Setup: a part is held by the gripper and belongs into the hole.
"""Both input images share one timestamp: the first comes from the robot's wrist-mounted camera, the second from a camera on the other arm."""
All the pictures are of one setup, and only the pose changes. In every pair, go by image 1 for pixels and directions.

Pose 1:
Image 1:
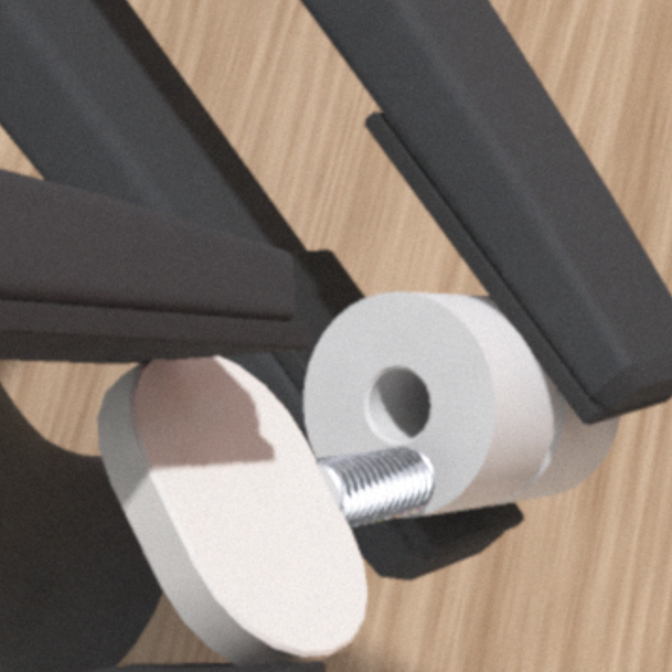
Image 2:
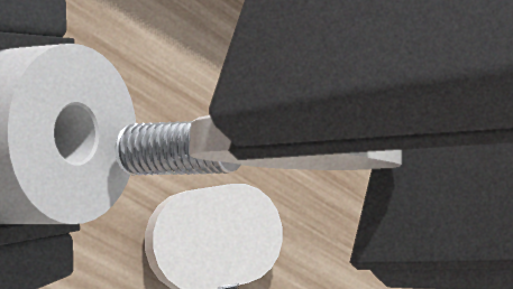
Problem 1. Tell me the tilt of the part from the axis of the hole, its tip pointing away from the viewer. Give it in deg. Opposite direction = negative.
1
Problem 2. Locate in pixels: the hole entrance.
(397, 405)
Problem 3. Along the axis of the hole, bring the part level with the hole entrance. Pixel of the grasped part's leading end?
(420, 479)

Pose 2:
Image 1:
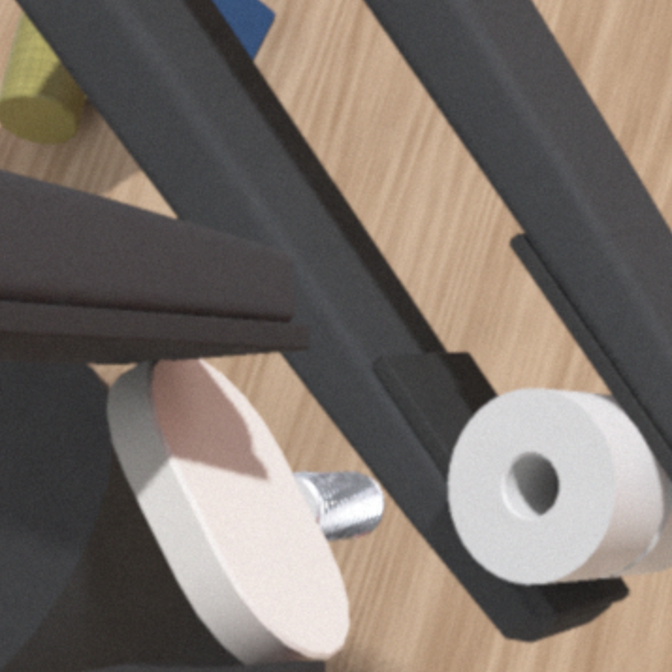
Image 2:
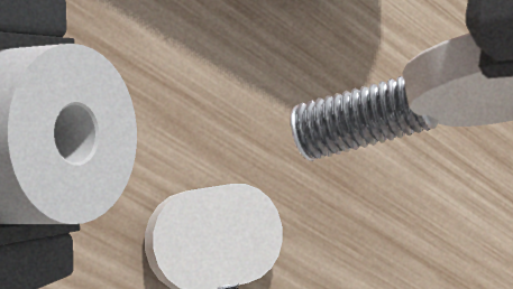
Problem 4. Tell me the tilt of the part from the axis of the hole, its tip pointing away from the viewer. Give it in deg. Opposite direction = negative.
15
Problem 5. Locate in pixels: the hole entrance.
(530, 486)
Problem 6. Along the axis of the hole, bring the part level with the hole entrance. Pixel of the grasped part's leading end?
(530, 502)

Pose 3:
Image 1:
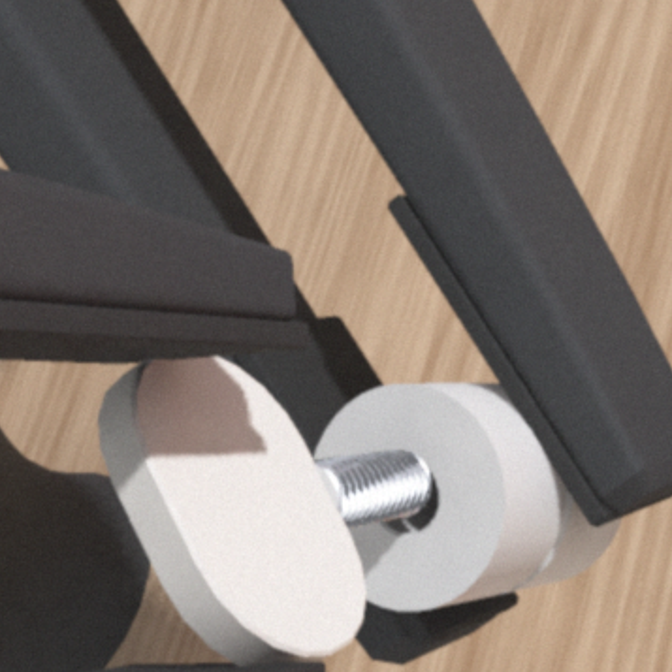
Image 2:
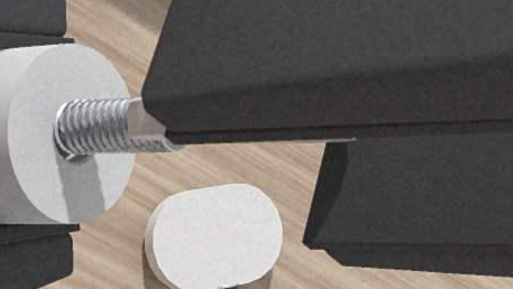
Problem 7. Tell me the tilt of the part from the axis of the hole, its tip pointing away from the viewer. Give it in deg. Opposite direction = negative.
1
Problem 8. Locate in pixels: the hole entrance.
(404, 497)
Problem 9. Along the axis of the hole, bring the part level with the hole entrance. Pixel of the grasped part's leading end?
(404, 482)

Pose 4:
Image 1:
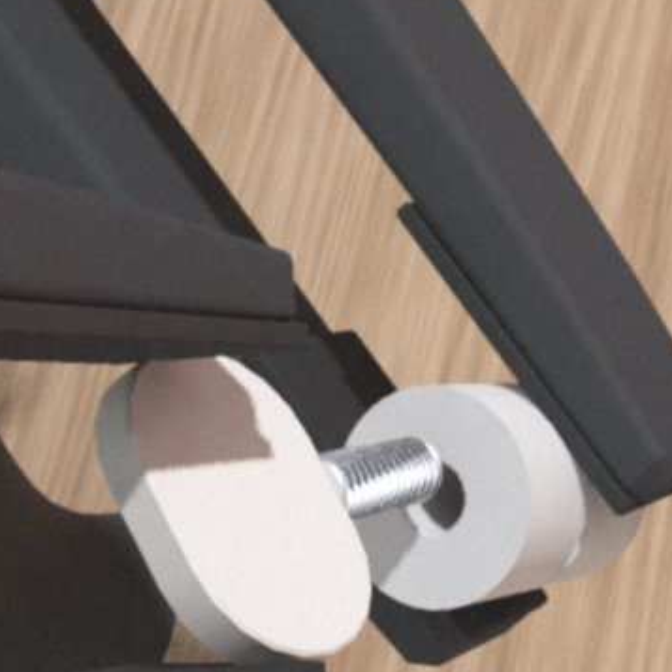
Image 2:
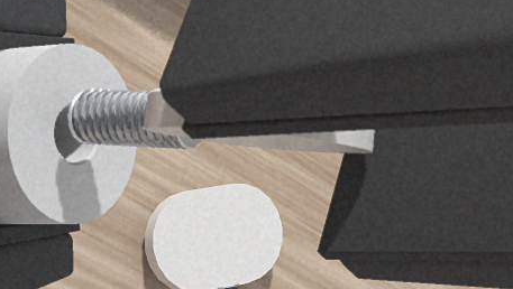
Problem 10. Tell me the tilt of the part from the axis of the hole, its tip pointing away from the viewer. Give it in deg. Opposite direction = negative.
-2
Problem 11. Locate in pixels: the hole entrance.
(431, 497)
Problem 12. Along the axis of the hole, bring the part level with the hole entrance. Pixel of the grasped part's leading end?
(433, 467)

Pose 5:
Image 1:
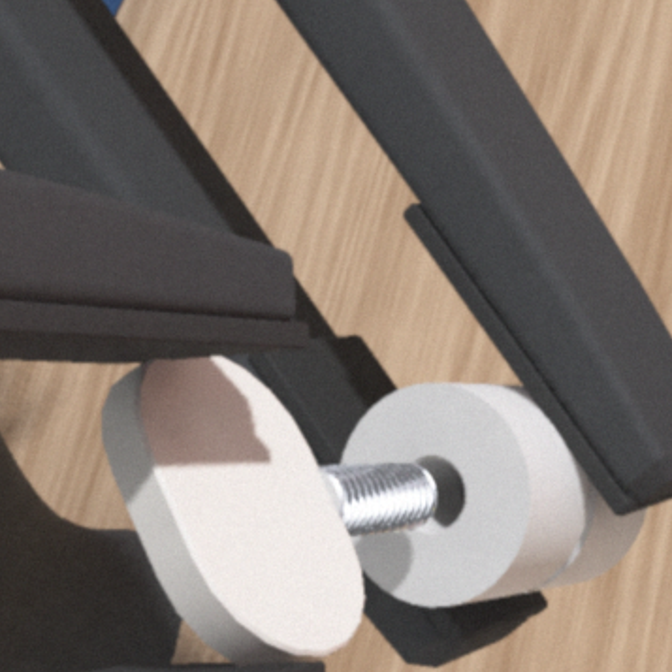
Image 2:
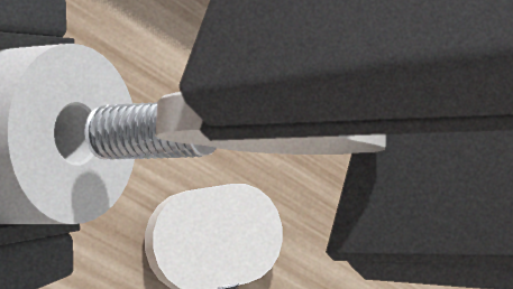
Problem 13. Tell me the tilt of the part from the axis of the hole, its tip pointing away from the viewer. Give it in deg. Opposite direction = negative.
0
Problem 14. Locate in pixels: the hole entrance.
(432, 494)
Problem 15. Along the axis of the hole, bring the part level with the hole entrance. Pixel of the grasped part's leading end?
(432, 494)

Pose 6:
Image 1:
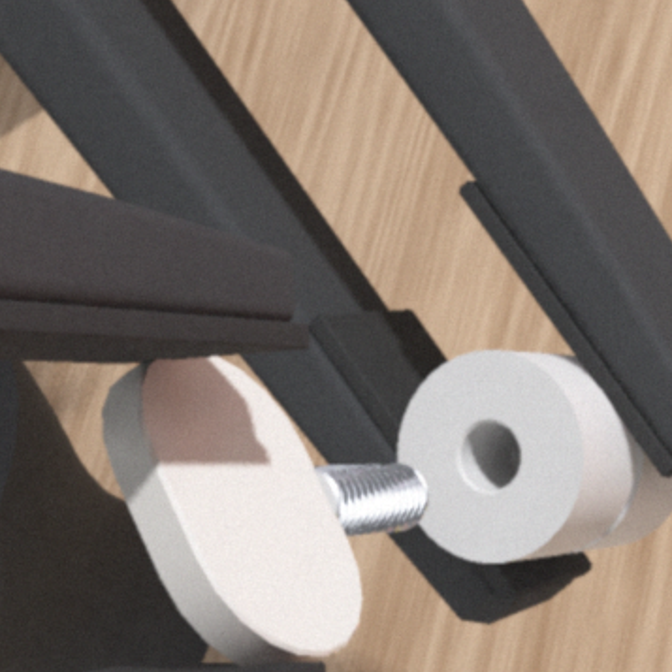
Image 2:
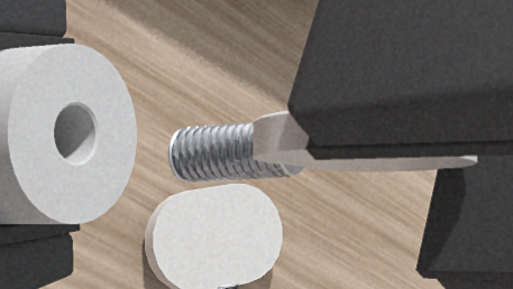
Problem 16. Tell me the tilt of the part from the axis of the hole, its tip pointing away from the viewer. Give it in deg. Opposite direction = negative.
2
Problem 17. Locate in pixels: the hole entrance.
(488, 456)
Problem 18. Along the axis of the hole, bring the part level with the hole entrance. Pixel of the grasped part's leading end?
(479, 491)
